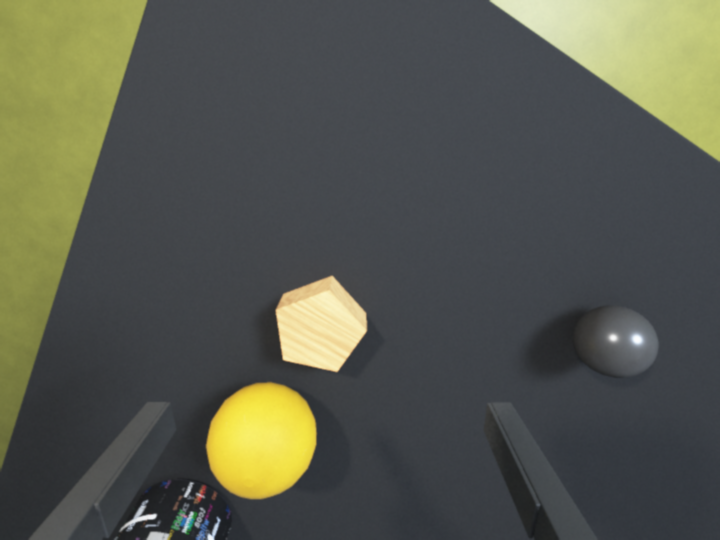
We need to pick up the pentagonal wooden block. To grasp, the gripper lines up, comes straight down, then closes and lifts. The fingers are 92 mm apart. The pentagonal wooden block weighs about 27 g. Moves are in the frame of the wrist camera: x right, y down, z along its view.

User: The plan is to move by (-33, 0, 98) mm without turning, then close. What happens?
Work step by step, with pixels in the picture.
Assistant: Open fingertips: (201, 346) and (367, 347)
Their height above the table: 39 mm
Way in: clear.
Between the pads: nothing. They close 15 mm short of it.
Answer: The fingers miss it, and close on air.
